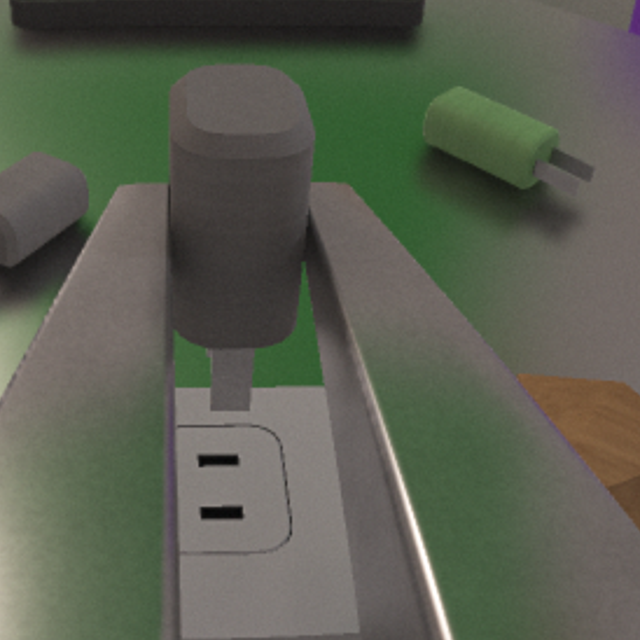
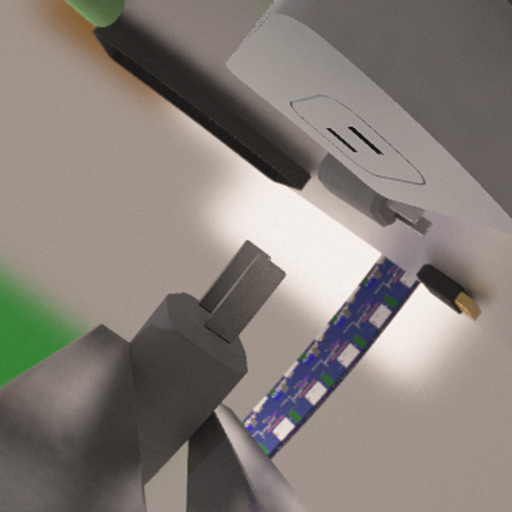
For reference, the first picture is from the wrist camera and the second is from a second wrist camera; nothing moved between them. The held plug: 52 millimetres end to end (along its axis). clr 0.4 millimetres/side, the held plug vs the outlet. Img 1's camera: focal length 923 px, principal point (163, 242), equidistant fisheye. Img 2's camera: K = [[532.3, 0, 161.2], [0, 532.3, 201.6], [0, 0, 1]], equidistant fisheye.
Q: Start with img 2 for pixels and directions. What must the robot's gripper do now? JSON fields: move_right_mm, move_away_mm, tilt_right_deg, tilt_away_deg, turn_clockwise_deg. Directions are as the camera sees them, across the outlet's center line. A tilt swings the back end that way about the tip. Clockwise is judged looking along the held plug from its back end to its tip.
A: {"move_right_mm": 0.0, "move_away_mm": -0.1, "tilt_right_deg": -1, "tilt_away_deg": 0, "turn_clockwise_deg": 0}
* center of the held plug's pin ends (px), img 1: (227, 381)
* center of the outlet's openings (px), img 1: (220, 485)
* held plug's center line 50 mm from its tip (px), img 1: (239, 112)
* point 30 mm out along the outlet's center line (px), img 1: (228, 371)
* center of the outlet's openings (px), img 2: (353, 140)
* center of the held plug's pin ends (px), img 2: (266, 255)
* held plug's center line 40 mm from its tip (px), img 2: (141, 408)
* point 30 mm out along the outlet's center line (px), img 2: (258, 265)
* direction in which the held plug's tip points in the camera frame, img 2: [0.60, -0.80, -0.09]
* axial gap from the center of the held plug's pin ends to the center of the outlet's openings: 27 mm
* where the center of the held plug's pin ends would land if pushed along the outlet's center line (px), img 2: (352, 140)
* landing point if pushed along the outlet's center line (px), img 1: (220, 485)
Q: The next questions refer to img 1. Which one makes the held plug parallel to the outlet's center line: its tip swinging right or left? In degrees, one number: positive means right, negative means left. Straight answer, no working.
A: -1
